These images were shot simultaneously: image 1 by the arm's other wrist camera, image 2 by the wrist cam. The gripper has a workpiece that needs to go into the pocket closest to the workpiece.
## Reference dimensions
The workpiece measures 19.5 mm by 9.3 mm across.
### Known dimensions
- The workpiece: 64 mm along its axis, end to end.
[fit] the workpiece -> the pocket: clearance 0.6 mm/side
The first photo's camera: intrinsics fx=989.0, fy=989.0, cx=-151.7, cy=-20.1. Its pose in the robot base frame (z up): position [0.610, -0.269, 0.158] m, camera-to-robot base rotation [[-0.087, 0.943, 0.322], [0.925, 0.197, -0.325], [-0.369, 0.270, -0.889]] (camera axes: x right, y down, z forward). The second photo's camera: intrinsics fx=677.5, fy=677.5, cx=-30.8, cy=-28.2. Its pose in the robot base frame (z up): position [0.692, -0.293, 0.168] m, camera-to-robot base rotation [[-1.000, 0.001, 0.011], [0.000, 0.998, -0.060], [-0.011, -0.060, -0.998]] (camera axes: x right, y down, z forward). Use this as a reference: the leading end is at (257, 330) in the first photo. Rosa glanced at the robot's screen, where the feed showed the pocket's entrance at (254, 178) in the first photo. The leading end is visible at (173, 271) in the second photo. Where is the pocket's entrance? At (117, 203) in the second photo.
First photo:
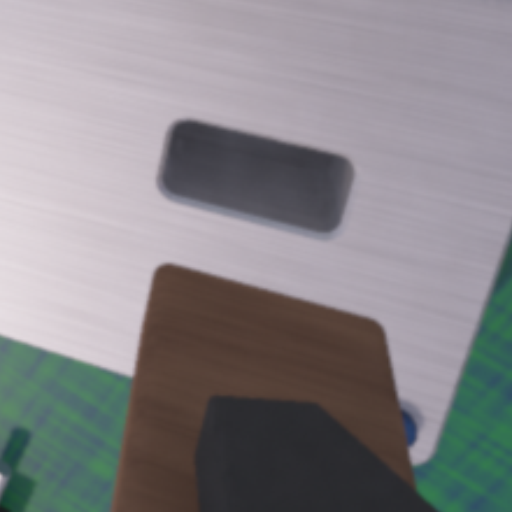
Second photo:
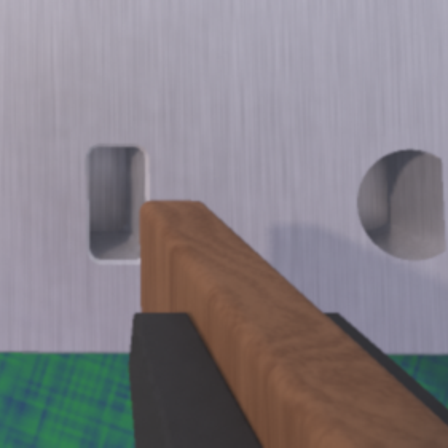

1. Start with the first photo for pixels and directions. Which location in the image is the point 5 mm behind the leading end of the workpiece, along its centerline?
(257, 364)

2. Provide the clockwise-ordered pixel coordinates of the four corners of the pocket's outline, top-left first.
(174, 118), (360, 161), (337, 240), (158, 193)

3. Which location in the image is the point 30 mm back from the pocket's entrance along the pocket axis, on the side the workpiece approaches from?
(253, 322)

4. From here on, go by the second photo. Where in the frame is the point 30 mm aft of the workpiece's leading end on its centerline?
(262, 398)

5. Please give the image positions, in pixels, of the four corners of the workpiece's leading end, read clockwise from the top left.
(138, 199), (207, 199), (209, 345), (140, 344)

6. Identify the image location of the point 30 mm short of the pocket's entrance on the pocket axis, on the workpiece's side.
(162, 263)

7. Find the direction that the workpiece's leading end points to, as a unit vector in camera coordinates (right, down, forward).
[0.03, 0.05, 1.00]

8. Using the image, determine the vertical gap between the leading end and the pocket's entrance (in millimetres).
32.5 mm

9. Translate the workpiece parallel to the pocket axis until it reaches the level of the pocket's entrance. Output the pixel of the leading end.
(122, 204)

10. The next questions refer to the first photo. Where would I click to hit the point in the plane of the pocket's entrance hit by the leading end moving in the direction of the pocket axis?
(258, 172)

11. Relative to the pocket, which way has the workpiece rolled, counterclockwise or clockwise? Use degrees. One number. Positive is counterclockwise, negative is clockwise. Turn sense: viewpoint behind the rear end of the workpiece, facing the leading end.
0

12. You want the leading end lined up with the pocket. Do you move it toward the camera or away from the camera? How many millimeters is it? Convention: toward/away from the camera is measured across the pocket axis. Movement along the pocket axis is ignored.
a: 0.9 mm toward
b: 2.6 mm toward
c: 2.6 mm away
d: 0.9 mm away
d

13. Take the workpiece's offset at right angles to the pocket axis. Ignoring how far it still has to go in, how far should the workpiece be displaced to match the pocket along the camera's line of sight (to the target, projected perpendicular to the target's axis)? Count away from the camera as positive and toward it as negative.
+0.9 mm

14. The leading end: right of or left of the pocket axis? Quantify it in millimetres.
Right, 0.4 mm

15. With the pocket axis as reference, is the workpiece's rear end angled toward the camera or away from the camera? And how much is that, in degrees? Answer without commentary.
Away, 1°

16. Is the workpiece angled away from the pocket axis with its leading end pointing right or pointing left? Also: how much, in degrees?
0°

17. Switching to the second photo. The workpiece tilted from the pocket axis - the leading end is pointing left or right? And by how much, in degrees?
Right, 1°
